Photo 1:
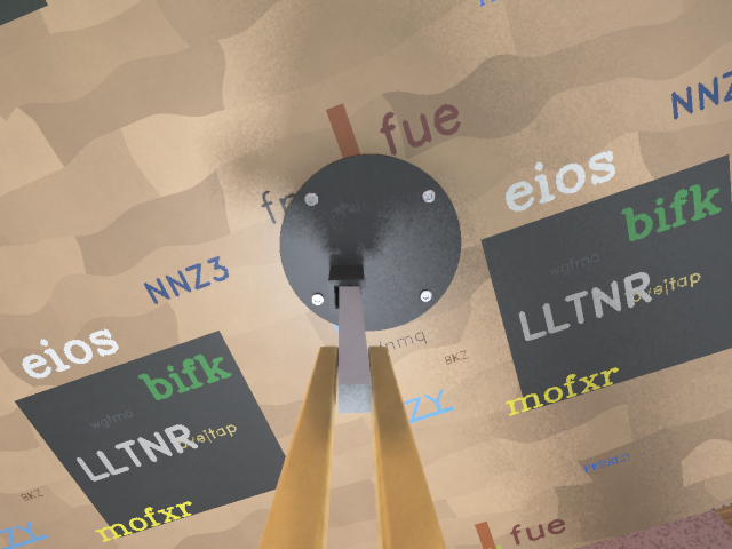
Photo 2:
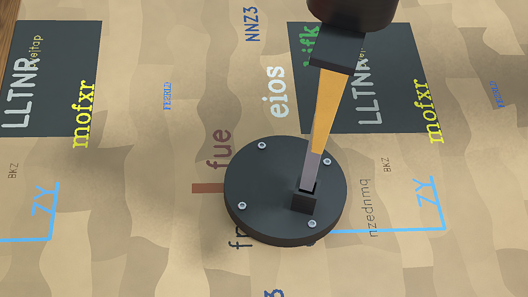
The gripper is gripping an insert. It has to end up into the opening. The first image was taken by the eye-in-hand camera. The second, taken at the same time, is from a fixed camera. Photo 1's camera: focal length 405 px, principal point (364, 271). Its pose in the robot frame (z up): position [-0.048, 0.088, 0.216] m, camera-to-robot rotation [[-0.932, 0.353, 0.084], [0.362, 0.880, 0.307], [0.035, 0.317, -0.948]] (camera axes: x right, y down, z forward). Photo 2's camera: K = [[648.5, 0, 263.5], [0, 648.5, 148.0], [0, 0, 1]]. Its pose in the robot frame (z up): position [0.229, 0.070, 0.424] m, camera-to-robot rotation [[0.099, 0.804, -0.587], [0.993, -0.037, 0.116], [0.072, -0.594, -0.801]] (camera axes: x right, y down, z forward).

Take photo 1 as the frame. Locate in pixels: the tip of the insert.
(349, 295)
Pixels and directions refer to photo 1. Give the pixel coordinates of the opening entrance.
(347, 296)
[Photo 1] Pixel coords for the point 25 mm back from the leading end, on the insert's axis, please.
(350, 317)
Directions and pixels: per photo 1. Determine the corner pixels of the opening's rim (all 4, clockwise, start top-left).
(335, 286), (358, 285), (358, 307), (336, 307)
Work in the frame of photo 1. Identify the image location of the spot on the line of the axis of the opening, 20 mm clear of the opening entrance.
(346, 314)
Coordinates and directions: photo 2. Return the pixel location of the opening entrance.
(307, 186)
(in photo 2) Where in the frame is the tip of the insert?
(307, 184)
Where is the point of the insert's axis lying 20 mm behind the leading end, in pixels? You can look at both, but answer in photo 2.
(310, 168)
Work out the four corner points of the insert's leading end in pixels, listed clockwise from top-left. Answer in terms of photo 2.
(302, 177), (315, 181), (312, 191), (299, 188)
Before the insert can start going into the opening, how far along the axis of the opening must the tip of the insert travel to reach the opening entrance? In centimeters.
0.03 cm
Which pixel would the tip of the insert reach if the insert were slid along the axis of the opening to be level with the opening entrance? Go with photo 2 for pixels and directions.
(307, 185)
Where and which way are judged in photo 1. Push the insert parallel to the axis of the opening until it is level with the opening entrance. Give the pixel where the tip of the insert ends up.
(349, 295)
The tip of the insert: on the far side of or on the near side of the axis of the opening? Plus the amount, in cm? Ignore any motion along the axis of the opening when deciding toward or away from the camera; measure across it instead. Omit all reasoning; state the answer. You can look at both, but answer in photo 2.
0.11 cm to the far side
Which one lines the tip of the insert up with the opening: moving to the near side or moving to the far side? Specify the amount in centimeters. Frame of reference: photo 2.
0.11 cm to the near side
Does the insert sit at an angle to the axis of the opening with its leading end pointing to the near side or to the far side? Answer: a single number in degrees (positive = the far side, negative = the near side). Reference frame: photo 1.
0
